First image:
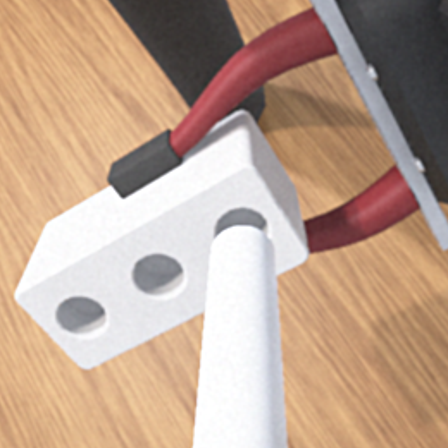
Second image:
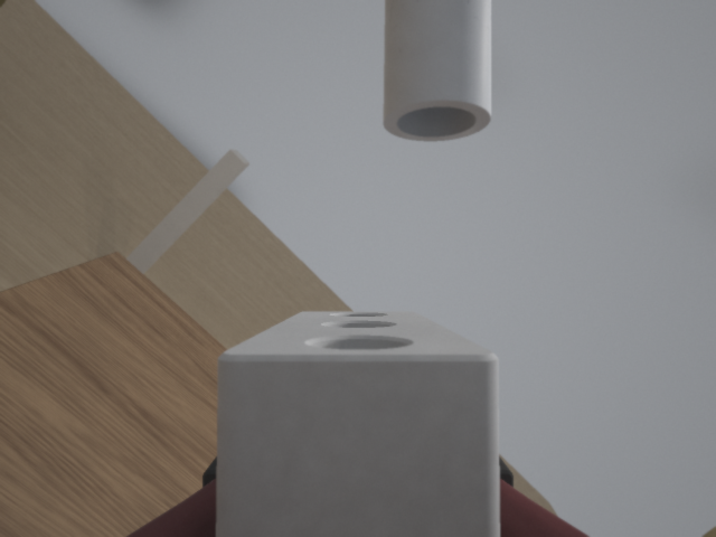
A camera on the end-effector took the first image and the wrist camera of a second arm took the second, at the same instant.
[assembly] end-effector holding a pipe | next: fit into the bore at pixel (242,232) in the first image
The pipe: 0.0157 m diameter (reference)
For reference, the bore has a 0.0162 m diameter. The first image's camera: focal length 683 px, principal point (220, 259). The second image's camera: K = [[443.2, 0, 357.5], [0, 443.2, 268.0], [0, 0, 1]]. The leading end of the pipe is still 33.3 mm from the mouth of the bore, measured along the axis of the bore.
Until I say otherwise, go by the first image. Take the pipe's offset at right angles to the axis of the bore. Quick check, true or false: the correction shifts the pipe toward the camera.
False

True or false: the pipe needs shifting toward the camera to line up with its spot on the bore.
False

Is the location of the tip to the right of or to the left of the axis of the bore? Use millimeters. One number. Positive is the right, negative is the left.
0.0

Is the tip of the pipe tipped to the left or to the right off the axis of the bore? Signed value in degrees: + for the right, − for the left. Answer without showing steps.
2
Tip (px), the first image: (243, 253)
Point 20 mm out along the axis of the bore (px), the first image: (244, 268)
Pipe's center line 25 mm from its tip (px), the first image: (242, 313)
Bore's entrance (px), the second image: (359, 341)
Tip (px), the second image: (435, 123)
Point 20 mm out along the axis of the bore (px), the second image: (359, 217)
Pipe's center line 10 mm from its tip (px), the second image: (436, 58)
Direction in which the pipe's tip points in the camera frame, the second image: [-0.02, 1.00, -0.06]
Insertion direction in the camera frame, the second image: [0.00, 1.00, -0.03]
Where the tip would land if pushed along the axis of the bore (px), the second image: (437, 347)
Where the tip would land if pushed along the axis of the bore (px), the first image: (240, 193)
